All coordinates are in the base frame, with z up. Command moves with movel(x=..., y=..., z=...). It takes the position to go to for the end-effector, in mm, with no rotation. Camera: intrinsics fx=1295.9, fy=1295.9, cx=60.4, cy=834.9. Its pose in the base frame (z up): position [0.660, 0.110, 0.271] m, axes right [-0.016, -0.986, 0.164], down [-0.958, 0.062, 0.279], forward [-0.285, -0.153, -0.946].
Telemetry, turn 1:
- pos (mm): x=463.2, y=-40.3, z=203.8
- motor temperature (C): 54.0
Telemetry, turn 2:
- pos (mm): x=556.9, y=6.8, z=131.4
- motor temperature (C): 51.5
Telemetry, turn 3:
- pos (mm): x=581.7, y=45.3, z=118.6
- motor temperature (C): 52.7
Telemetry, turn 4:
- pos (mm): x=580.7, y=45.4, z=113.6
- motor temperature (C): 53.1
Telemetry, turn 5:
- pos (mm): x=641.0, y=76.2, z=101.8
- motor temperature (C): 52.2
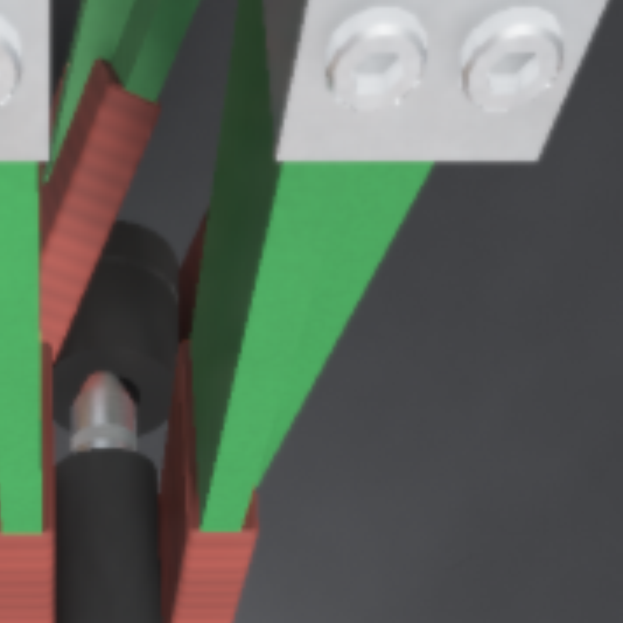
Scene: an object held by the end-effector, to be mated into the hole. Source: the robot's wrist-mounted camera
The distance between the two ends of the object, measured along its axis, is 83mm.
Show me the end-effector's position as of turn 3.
x=581.7, y=45.3, z=118.6
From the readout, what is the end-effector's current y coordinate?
76.2 mm
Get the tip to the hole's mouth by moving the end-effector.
movel(x=639.4, y=73.0, z=90.9)
